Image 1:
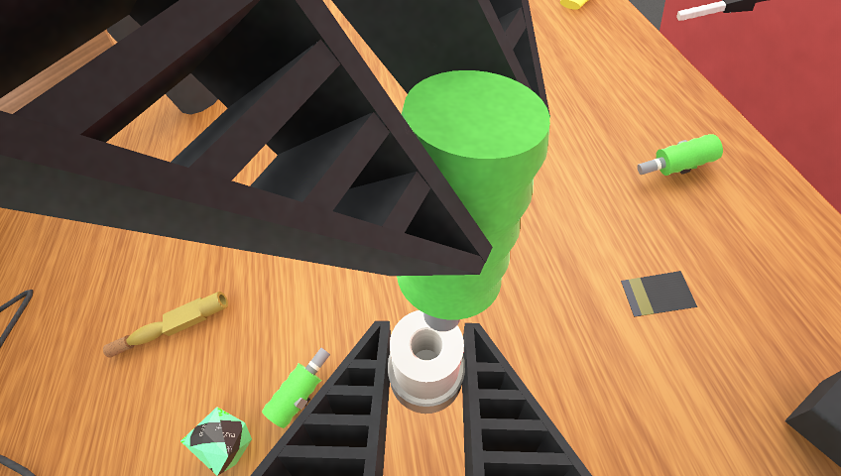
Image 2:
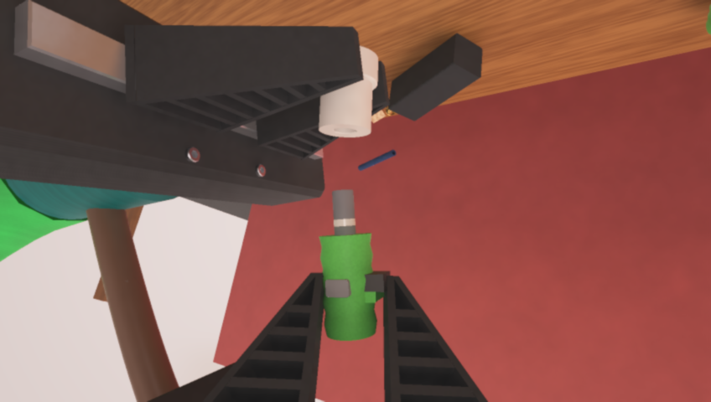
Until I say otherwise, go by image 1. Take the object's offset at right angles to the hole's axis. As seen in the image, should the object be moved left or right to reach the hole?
Left
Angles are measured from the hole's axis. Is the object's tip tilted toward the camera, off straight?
Yes.
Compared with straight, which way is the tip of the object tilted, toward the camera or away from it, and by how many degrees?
Toward the camera, 5°
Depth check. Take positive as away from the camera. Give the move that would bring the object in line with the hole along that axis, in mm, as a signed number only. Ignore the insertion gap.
+1.1
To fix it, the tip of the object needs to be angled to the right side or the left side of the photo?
It needs to be angled to the right side.
